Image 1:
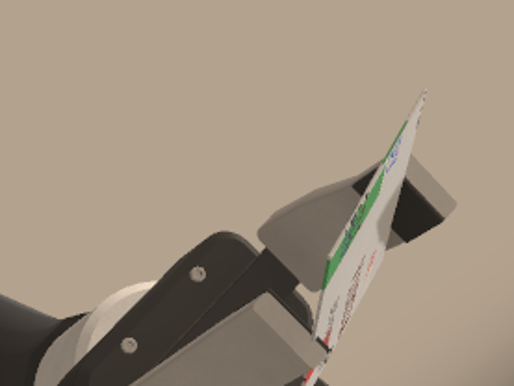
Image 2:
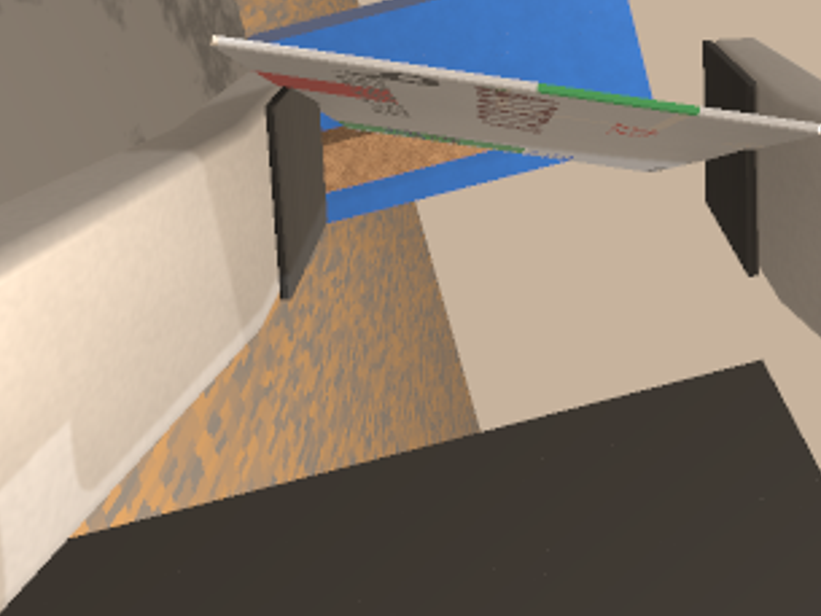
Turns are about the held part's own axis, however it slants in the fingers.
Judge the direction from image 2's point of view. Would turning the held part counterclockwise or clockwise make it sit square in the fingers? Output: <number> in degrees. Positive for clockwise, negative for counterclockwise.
-10.7
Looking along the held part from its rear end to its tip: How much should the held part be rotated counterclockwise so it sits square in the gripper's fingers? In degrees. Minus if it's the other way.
10.7
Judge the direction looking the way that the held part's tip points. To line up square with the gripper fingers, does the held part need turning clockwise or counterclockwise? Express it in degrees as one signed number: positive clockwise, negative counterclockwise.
-10.7
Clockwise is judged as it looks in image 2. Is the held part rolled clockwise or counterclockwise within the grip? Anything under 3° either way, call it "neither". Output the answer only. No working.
Clockwise
